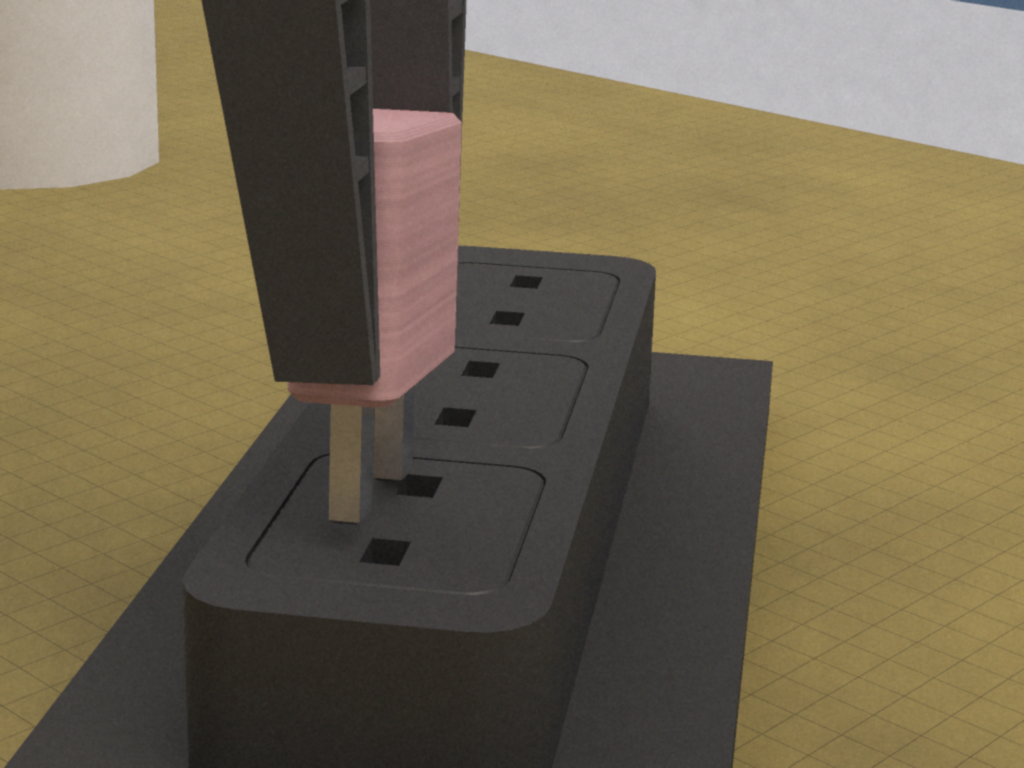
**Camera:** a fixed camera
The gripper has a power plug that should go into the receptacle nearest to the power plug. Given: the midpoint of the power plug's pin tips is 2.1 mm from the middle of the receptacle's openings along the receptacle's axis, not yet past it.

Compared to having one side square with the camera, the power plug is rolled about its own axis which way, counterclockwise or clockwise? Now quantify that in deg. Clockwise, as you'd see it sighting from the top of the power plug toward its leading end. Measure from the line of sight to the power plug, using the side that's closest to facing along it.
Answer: 14.6° clockwise
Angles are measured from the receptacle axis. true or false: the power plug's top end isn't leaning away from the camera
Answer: false
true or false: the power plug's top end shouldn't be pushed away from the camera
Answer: true
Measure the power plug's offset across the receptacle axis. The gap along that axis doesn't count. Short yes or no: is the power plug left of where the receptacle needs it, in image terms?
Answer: Yes
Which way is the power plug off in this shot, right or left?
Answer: It's off to the left.
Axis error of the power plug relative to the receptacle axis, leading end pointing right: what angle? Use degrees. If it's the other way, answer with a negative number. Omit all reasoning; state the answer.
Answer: -1.1
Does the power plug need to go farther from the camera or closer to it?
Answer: Closer to the camera, by 2 mm.
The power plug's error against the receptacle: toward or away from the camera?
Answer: Away
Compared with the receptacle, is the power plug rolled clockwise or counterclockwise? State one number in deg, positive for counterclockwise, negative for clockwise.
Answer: -2.2
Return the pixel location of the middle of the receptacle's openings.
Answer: (403, 517)
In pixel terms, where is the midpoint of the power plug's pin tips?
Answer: (372, 496)
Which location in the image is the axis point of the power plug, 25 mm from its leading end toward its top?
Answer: (376, 312)
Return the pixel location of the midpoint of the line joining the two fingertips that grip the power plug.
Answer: (372, 325)
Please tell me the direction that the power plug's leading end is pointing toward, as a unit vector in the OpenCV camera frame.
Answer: [-0.04, 0.98, 0.21]
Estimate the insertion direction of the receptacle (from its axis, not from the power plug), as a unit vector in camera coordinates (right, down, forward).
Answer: [-0.03, 0.94, 0.34]
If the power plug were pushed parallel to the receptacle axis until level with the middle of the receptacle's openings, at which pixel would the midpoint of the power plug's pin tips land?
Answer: (372, 511)
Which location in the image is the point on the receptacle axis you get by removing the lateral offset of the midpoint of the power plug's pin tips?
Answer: (403, 503)
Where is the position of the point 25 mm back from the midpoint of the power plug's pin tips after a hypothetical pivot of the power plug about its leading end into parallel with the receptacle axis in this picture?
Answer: (373, 319)
